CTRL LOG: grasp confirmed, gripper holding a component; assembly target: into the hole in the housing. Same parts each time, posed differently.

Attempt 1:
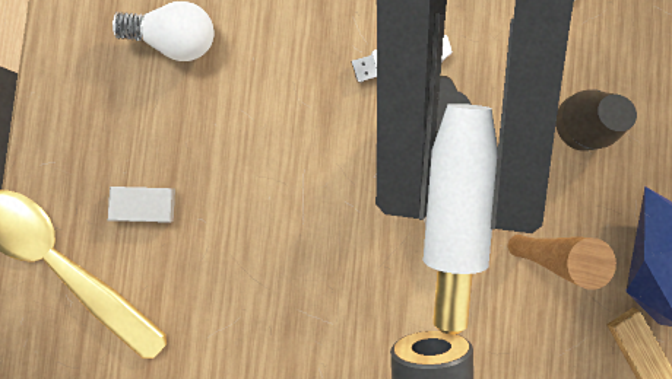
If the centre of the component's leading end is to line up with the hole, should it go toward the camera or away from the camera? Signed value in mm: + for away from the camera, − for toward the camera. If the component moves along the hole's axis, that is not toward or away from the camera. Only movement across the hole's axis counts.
-2.4

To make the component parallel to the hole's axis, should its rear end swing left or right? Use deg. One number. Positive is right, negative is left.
-7

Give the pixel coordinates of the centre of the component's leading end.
(449, 329)

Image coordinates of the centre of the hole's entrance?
(431, 346)

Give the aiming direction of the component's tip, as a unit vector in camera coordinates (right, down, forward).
[-0.08, 0.98, 0.16]

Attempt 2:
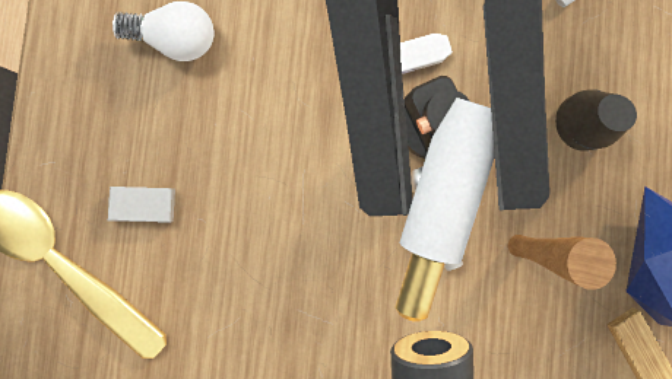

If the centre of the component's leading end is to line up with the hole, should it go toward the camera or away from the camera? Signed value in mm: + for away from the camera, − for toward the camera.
-3.7

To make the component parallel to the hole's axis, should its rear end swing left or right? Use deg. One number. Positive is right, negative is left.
-20

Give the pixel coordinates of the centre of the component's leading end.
(410, 316)

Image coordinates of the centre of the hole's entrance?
(431, 346)

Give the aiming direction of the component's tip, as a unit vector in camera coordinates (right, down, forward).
[-0.30, 0.95, 0.08]

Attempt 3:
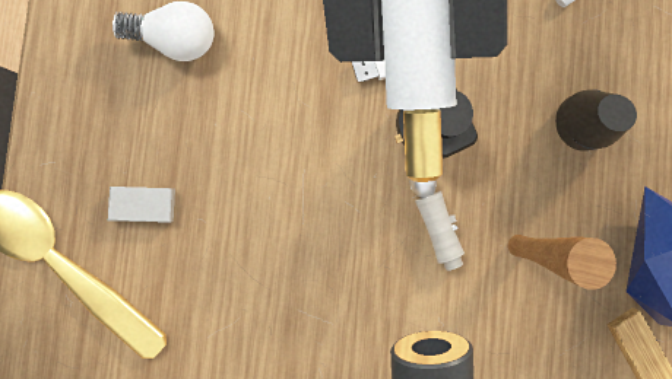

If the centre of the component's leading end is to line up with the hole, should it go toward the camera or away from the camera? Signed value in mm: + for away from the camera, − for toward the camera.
0.0

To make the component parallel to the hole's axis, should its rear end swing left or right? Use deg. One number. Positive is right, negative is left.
0

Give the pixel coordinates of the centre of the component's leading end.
(424, 179)

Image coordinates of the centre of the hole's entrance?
(431, 346)

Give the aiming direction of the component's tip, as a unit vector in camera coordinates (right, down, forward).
[0.04, 0.99, 0.15]

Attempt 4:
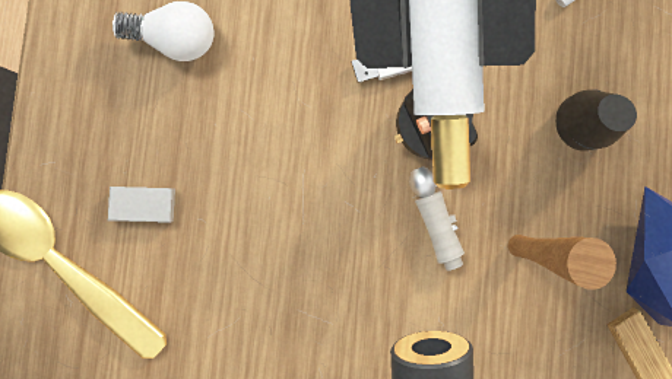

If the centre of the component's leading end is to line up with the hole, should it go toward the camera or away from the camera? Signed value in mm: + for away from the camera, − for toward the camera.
0.9

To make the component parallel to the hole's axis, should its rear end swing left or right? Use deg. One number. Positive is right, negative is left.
0

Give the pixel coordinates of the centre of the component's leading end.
(452, 186)

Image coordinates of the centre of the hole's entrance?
(431, 346)

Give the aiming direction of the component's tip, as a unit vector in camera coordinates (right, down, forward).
[0.04, 0.99, 0.11]

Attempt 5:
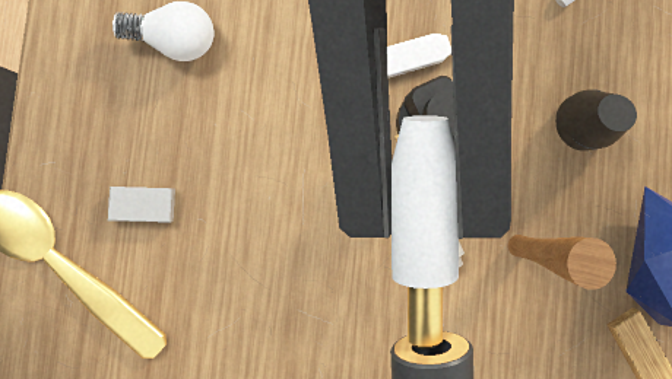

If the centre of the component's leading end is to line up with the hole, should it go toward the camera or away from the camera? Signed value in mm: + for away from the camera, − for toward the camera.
-0.8

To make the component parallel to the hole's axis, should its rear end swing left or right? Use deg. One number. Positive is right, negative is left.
-2

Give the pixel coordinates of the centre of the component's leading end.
(425, 343)

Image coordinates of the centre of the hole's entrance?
(431, 346)

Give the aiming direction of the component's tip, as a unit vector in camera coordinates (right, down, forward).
[0.00, 0.99, 0.16]

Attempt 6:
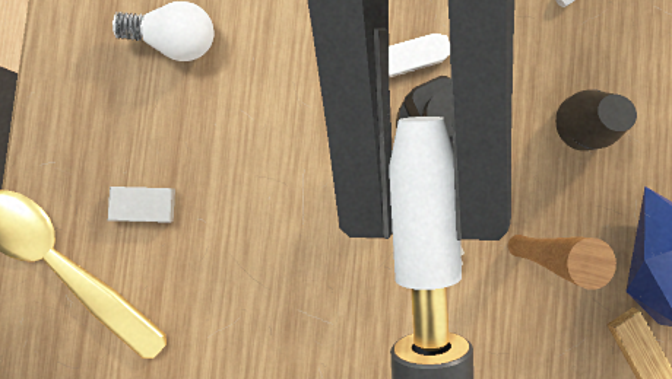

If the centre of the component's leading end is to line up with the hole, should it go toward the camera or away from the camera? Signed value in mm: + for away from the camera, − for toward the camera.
-0.1

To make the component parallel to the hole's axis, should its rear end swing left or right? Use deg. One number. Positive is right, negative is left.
0

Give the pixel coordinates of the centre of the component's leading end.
(431, 345)

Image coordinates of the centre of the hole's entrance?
(431, 346)

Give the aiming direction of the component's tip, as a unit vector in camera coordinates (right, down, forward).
[0.04, 0.99, 0.15]

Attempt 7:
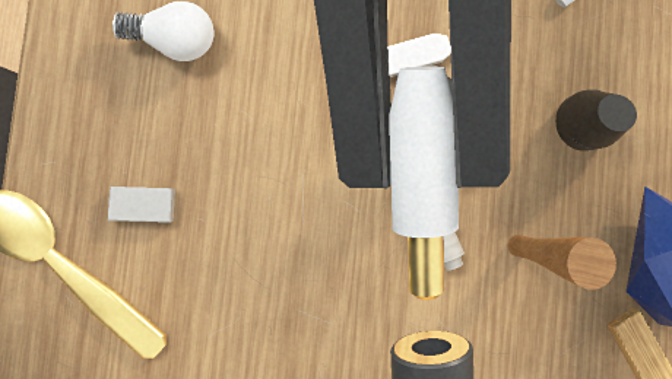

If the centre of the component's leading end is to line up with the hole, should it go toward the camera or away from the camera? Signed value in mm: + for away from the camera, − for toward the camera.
-2.2

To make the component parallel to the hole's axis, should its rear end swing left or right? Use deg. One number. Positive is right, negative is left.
-1

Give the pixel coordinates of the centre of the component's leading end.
(426, 294)

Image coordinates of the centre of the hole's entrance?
(431, 346)

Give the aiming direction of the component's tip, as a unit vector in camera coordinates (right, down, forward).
[0.02, 0.98, 0.18]

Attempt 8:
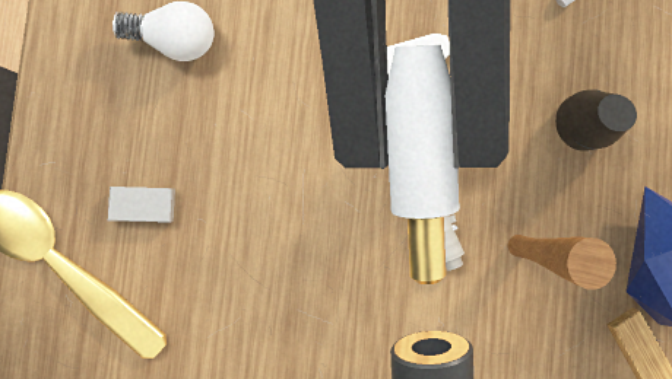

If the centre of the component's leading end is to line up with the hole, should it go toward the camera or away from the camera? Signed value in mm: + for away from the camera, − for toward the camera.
0.3

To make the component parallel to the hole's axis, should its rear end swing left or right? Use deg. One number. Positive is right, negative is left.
0

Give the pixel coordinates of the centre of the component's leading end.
(428, 280)

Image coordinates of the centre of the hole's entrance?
(431, 346)

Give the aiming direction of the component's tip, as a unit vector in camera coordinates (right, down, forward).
[0.04, 0.99, 0.15]
